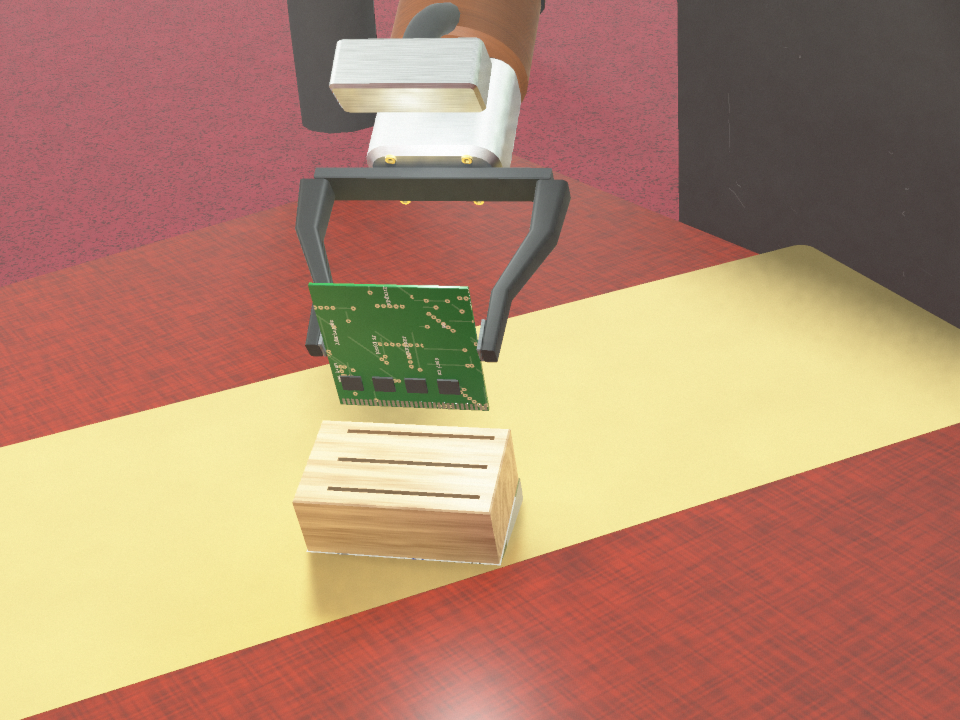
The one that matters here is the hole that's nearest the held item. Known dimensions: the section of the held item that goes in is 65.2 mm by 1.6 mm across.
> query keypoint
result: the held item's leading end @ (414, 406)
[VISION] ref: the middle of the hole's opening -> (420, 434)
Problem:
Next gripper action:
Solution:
It's lined up and straight, so push it straight in.
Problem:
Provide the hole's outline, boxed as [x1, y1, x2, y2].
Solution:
[348, 429, 493, 439]
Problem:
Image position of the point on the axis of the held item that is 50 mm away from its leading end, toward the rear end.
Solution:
(394, 318)
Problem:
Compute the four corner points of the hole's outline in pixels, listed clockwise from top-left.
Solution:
(349, 429), (493, 436), (492, 439), (348, 432)
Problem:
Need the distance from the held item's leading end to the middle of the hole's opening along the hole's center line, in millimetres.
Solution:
16.8 mm
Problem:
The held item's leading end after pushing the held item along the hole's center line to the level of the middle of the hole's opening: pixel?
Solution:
(420, 434)
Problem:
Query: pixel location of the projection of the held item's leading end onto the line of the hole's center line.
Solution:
(414, 406)
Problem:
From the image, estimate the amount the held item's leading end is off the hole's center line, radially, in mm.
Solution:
0.2 mm
